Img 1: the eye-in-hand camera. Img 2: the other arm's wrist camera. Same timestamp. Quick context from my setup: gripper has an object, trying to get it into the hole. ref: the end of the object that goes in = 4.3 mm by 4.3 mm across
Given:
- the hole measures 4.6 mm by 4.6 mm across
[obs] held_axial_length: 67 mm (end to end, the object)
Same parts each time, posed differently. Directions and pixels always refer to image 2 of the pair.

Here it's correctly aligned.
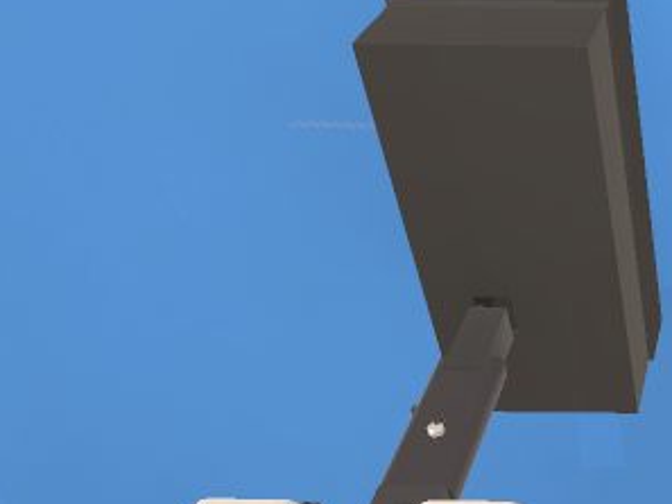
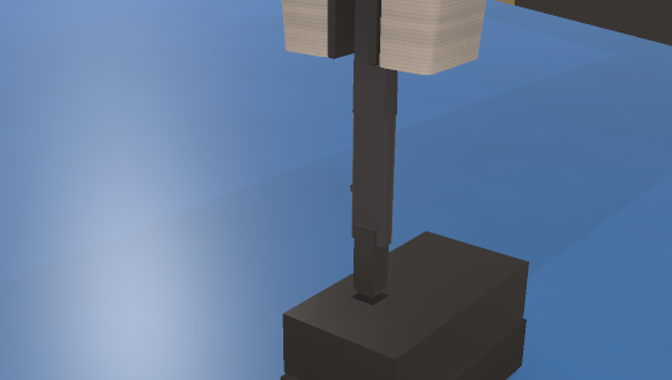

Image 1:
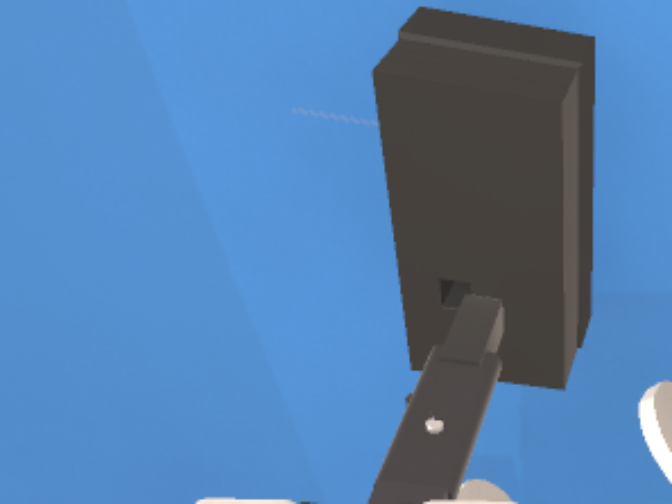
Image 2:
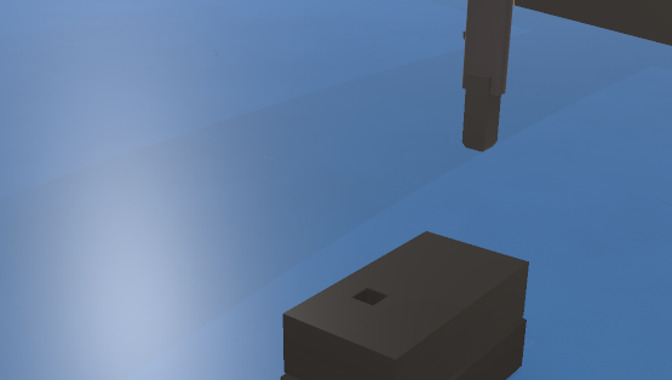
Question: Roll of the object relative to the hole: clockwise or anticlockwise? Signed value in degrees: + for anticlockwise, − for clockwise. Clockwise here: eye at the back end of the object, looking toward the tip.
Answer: -1.7
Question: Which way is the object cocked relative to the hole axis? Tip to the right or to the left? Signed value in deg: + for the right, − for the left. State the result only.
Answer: 0.1
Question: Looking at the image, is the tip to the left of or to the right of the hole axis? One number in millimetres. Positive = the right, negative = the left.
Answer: 17.7

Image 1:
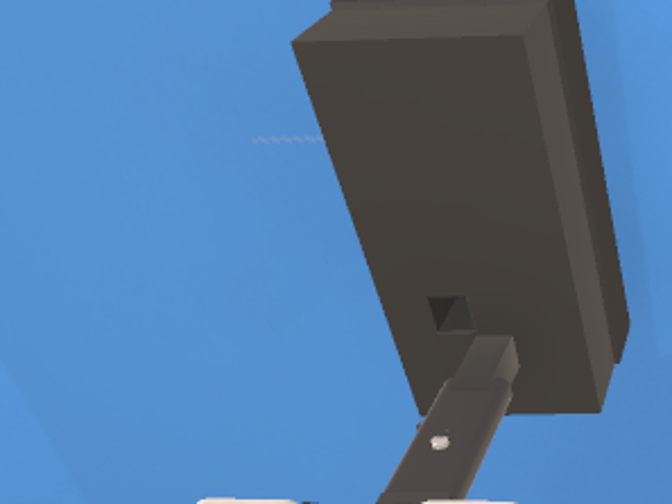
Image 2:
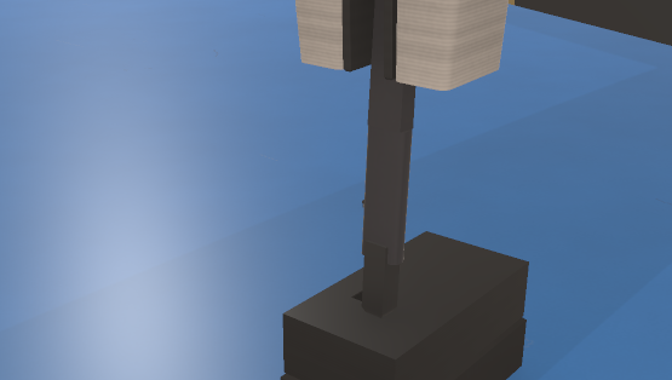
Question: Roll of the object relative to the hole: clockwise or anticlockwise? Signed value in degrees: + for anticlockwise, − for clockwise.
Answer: -1.7
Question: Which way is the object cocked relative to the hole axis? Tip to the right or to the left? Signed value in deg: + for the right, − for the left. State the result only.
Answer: -1.6
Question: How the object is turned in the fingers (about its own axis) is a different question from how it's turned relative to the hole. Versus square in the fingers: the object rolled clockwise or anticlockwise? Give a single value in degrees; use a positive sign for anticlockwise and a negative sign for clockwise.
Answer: 0.7
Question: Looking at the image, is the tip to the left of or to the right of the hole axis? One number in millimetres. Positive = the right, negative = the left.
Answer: 1.7

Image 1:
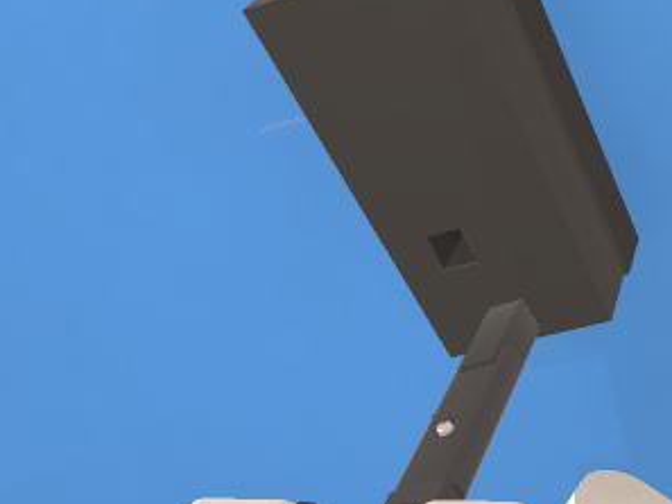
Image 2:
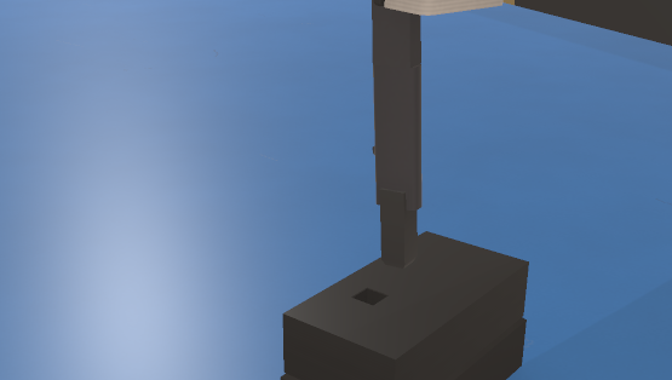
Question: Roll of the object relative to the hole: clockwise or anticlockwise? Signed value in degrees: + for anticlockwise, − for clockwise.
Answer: 5.1
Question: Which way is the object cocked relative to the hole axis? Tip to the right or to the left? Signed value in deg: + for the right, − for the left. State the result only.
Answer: 2.7
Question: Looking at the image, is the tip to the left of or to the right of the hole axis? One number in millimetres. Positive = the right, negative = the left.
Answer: 4.9

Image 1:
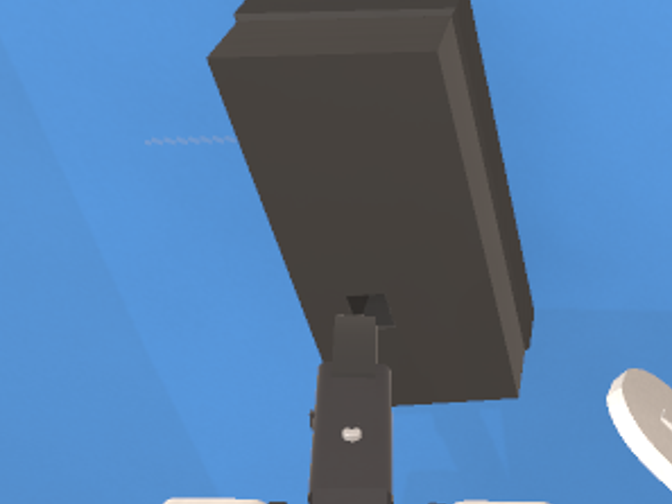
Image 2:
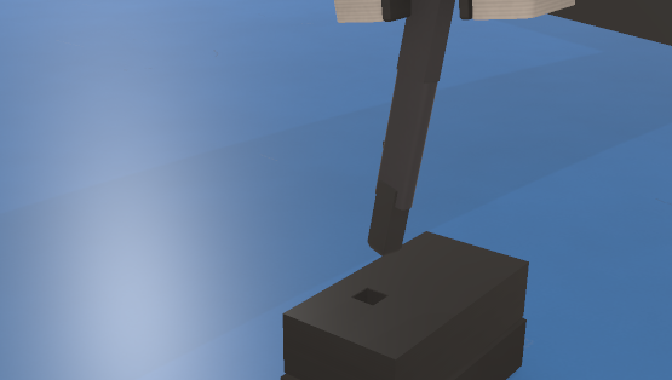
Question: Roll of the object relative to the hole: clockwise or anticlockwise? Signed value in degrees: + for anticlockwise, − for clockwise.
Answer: -13.2
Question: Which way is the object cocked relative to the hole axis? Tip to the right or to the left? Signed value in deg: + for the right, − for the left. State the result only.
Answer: -8.0
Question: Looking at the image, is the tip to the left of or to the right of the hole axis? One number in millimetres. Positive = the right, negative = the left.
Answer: 2.1
